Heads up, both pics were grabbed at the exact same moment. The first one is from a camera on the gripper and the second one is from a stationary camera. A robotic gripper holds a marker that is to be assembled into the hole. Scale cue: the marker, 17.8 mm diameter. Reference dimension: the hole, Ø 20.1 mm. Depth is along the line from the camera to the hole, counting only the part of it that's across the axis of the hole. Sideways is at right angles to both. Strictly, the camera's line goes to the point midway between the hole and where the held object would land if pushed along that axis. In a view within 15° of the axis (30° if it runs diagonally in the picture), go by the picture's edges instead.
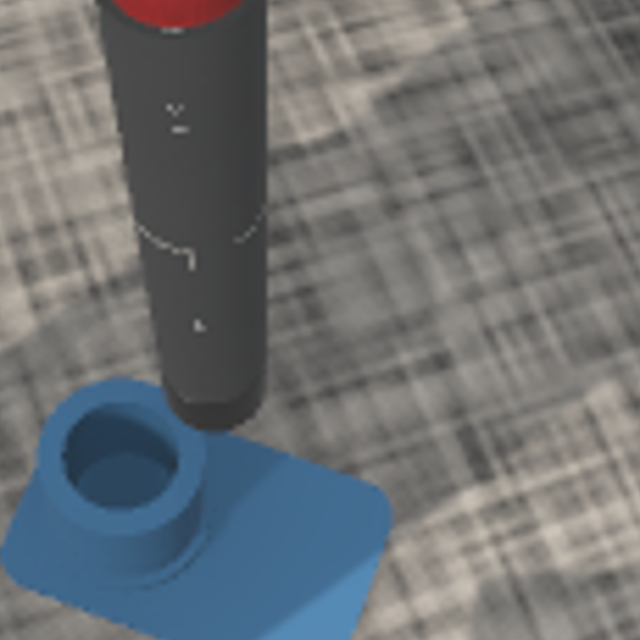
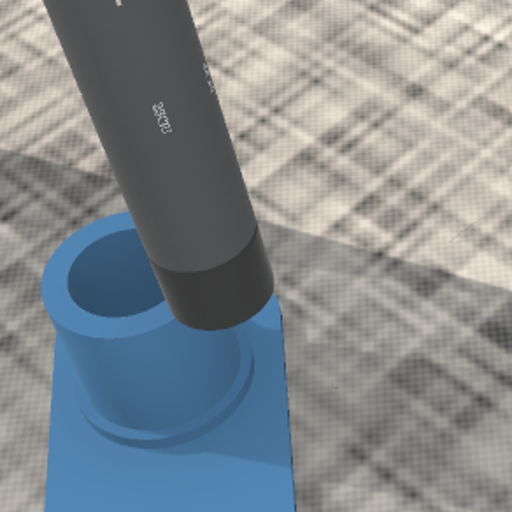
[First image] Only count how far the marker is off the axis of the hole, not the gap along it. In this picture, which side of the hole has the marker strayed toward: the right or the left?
It has strayed toward the right.
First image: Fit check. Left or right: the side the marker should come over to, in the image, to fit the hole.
Left
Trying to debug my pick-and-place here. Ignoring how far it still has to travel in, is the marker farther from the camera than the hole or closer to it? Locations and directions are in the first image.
Farther
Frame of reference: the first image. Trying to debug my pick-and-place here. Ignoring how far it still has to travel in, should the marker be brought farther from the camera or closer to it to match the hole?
Closer
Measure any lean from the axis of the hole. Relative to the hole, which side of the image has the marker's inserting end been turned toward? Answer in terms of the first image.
Right
